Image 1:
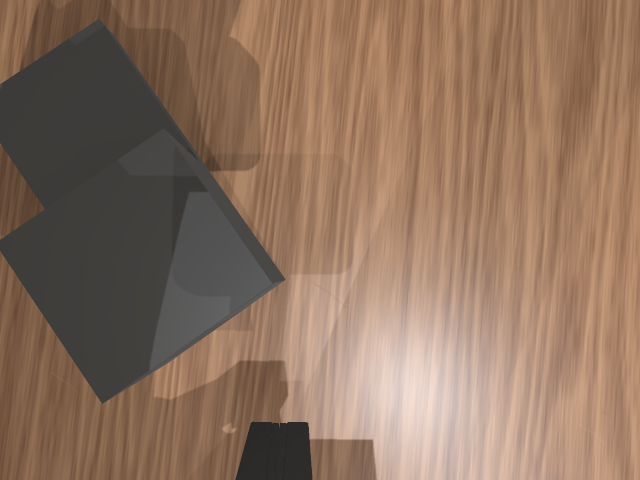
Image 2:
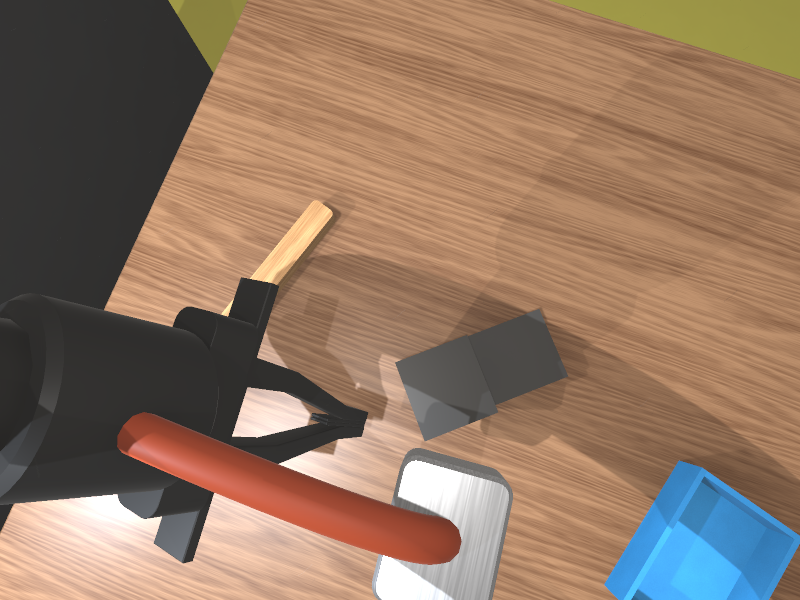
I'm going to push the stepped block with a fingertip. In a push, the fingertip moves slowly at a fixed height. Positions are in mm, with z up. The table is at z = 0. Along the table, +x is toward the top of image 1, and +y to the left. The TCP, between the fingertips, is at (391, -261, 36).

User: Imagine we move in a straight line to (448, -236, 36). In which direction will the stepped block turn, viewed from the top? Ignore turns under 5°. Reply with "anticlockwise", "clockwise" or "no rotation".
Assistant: anticlockwise

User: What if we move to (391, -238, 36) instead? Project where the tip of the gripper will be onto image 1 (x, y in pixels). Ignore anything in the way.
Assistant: (202, 438)

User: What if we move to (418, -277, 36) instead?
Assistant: (334, 345)

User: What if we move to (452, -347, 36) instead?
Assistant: (567, 229)
